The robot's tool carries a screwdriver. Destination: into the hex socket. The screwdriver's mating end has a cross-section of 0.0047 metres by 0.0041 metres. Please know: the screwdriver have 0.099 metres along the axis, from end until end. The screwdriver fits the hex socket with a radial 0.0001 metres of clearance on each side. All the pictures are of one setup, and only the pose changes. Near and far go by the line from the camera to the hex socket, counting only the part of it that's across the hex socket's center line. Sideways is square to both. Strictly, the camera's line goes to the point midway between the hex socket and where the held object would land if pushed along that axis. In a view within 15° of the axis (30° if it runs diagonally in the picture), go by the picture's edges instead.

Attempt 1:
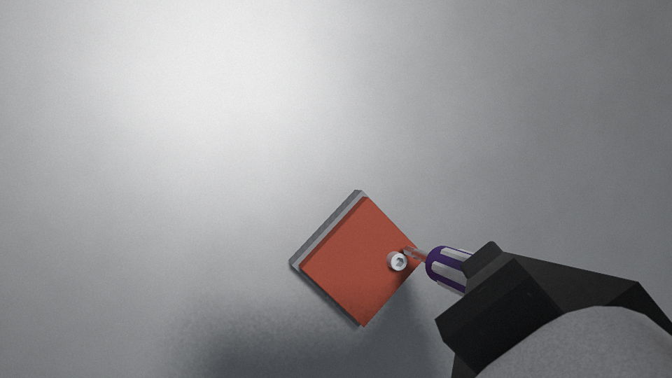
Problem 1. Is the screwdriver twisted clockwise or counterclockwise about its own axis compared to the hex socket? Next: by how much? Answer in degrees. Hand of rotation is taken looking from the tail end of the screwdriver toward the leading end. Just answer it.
0.0 deg
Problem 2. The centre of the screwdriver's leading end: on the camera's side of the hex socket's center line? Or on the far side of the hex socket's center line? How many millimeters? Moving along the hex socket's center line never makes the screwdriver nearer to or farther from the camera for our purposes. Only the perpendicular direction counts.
far side, 0.5 mm
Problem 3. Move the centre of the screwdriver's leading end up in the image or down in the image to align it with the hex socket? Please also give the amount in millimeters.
down, 6.9 mm
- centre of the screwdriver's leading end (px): [407, 250]
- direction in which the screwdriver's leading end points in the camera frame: [-0.25, -0.04, 0.97]

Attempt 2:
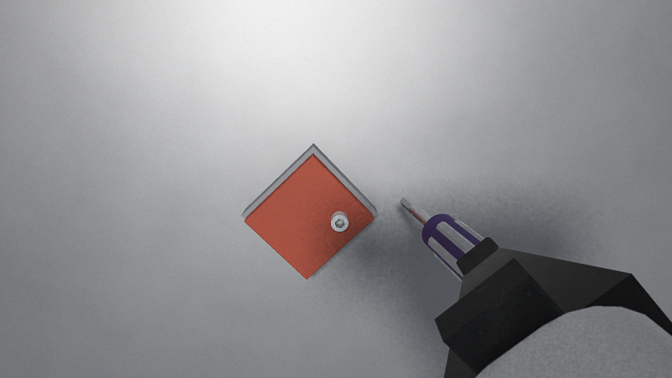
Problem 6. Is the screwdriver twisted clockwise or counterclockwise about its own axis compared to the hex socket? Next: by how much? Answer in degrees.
counterclockwise, 10.6 deg
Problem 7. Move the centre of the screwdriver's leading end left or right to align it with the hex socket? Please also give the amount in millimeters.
left, 32.3 mm
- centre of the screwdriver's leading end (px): [404, 201]
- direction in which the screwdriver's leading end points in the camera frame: [-0.26, -0.34, 0.90]

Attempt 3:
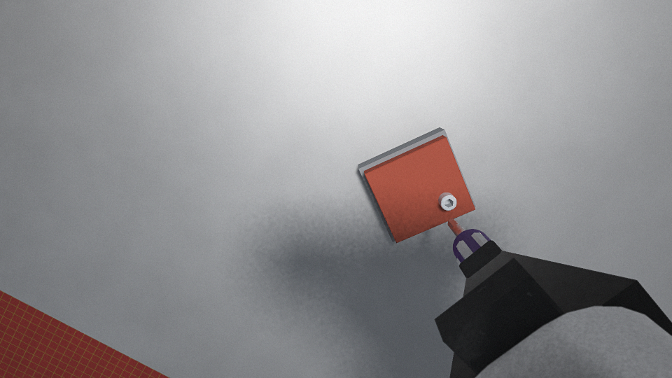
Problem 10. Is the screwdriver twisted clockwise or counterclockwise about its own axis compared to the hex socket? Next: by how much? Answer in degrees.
counterclockwise, 0.5 deg
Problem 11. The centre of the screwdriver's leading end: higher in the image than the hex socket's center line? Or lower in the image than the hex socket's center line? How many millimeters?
lower, 3.6 mm
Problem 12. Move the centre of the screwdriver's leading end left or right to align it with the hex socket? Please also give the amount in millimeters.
right, 3.4 mm
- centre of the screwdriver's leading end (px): [451, 222]
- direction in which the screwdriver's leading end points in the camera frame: [0.03, -0.22, 0.97]

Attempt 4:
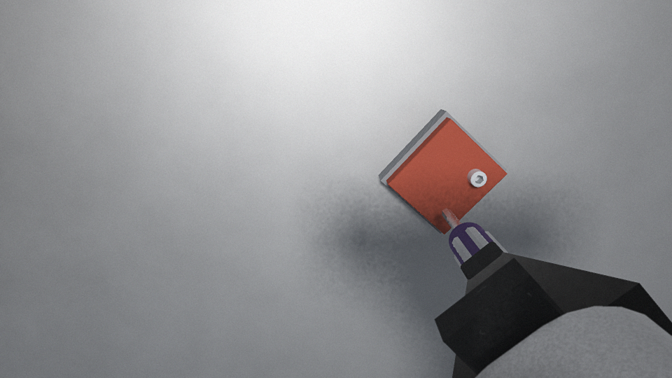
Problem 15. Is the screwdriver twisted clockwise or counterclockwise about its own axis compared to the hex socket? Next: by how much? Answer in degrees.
clockwise, 14.0 deg
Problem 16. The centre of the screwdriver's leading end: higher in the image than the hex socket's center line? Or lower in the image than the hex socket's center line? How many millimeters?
lower, 10.7 mm
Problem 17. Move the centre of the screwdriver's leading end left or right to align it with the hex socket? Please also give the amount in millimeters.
right, 21.8 mm
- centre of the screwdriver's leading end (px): [446, 212]
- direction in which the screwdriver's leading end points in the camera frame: [0.00, -0.28, 0.96]

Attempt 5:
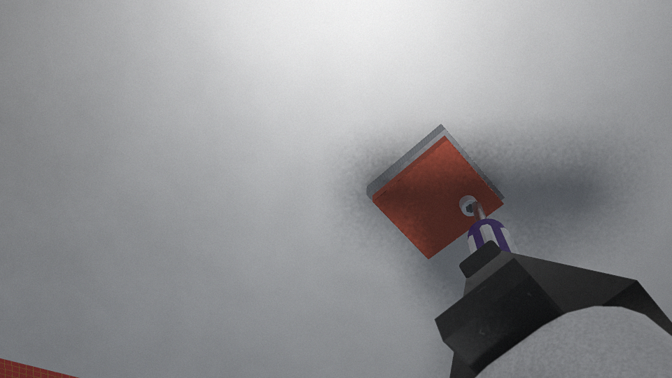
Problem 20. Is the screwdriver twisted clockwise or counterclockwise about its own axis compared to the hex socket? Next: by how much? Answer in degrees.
0.0 deg
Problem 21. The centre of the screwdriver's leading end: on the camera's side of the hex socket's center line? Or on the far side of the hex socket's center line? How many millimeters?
camera's side, 0.3 mm
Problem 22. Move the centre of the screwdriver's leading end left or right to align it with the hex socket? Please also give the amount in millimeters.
left, 2.8 mm
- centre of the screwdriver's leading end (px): [476, 205]
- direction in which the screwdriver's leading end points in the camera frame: [0.17, -0.34, 0.92]

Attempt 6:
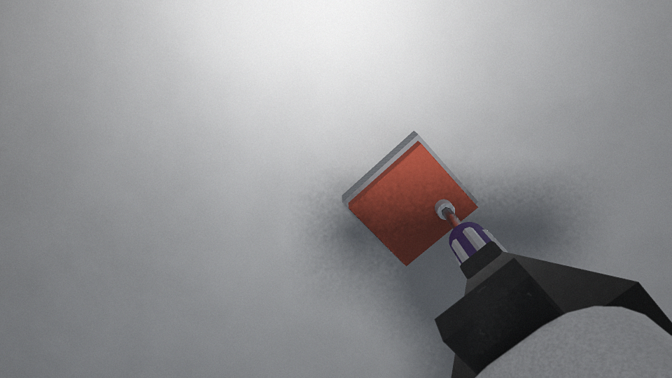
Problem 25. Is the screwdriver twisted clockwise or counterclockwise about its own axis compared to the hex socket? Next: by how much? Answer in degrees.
0.0 deg
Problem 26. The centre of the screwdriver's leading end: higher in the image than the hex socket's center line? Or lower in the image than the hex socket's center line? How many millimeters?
0.0 mm
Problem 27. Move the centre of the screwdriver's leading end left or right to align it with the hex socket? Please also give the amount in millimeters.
0.0 mm
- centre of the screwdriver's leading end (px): [446, 211]
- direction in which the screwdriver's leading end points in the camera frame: [0.00, -0.29, 0.96]

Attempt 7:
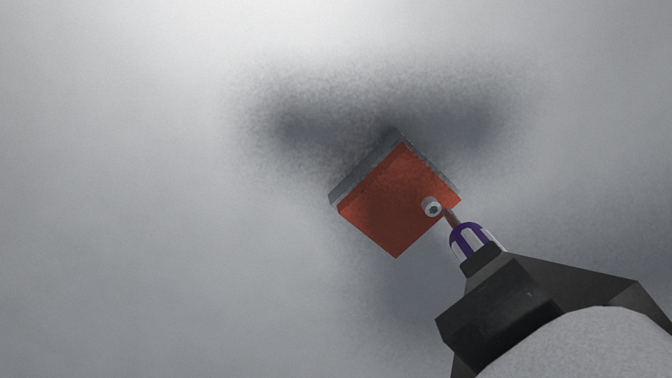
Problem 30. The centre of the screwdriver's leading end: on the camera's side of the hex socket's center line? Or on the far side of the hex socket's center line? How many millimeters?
camera's side, 0.2 mm
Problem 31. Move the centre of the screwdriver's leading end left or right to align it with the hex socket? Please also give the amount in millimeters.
left, 4.5 mm
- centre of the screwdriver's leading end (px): [446, 211]
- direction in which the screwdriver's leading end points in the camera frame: [0.00, -0.29, 0.96]

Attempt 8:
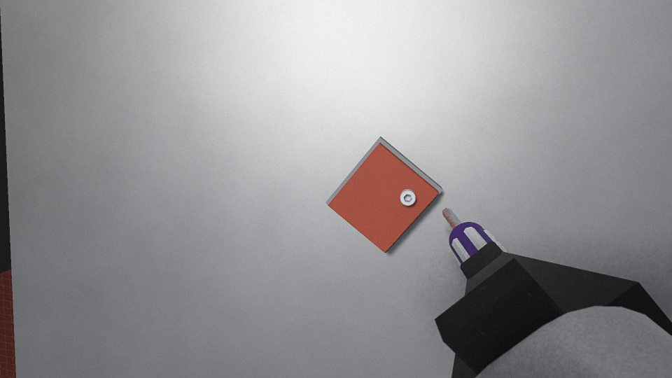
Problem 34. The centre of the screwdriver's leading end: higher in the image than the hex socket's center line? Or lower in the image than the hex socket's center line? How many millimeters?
lower, 0.7 mm
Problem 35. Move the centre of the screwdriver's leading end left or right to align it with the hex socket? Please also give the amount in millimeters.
left, 17.9 mm
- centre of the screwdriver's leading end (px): [446, 211]
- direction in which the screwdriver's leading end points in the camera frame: [0.00, -0.29, 0.96]
